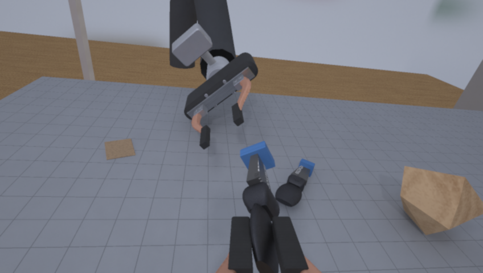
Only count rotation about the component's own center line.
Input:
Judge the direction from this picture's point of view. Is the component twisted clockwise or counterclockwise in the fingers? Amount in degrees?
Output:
Counterclockwise, 25°
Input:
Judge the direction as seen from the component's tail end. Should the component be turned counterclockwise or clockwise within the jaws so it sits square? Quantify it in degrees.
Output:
Clockwise, 25°
